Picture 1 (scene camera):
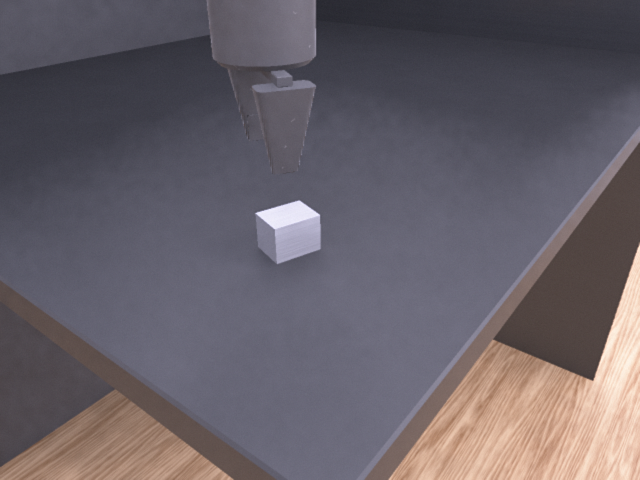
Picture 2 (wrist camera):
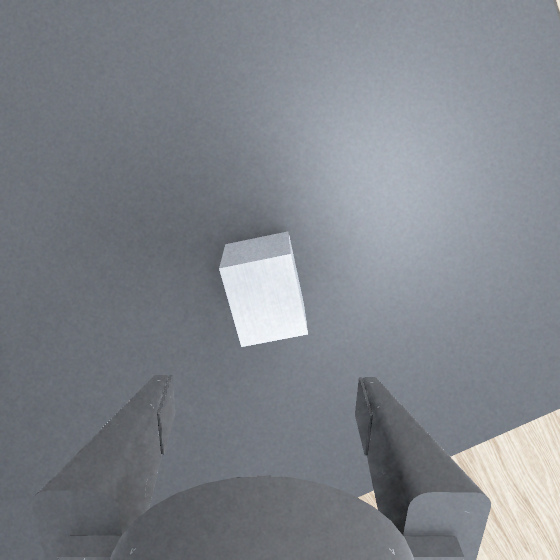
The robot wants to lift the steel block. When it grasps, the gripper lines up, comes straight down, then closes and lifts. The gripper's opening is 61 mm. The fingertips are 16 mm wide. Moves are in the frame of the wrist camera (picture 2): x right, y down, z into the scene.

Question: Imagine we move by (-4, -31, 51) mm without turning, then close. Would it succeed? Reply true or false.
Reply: true
